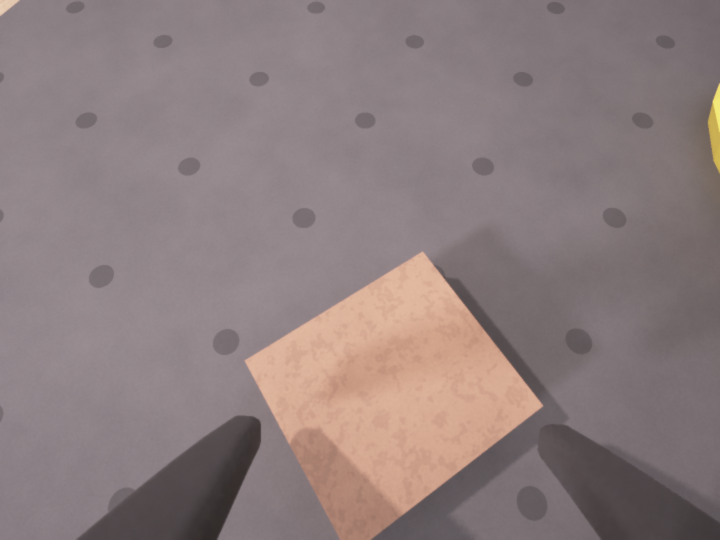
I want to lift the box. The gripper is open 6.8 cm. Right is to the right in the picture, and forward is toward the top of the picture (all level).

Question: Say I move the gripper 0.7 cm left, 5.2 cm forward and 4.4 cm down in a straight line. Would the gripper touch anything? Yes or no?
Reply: Yes
